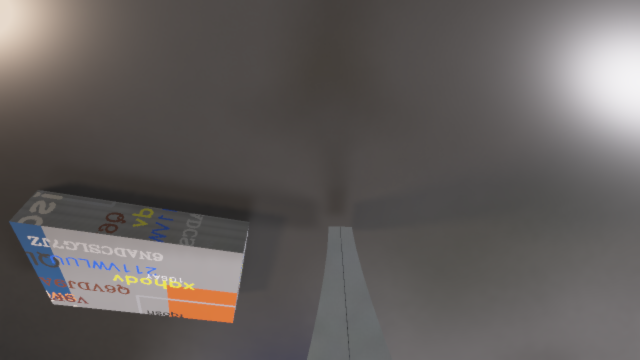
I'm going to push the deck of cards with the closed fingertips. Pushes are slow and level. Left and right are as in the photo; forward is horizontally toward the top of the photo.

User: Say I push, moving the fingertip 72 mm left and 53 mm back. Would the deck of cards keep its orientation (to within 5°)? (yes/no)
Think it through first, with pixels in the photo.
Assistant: The push goes from (338, 238) to (196, 304).
In the photo, it goes mostly left.
The center of mass is at (147, 264).
The push's line passes below the center of mass.
Pushing left, below the center of mass, turns it clockwise.
Answer: no
